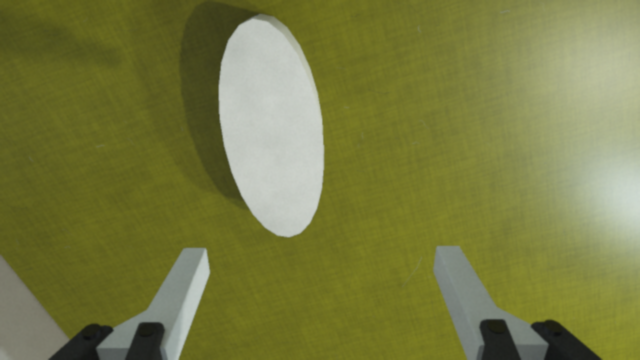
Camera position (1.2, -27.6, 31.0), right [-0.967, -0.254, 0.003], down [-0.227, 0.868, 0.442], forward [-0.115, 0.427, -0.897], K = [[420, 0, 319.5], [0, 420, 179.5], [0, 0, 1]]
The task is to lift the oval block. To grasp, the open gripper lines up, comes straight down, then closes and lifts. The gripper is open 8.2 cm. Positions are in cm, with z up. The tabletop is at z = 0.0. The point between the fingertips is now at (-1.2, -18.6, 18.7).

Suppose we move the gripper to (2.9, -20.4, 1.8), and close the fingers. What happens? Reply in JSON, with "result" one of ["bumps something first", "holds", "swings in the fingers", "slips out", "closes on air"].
{"result": "holds"}
